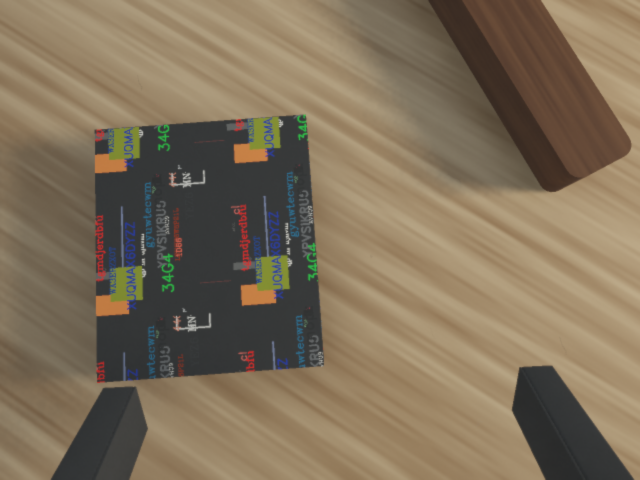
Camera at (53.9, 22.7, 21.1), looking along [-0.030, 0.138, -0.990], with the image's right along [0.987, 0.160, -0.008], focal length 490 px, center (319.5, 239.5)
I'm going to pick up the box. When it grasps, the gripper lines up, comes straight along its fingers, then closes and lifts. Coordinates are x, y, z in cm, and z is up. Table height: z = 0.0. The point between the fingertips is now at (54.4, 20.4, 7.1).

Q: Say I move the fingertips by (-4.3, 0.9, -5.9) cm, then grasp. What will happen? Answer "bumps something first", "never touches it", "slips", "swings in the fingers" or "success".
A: success

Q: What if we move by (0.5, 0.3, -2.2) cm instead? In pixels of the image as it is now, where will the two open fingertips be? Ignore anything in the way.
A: (183, 388) and (504, 372)

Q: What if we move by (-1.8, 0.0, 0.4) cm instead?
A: (73, 399) and (454, 380)

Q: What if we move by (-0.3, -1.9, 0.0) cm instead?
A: (115, 478) and (495, 459)
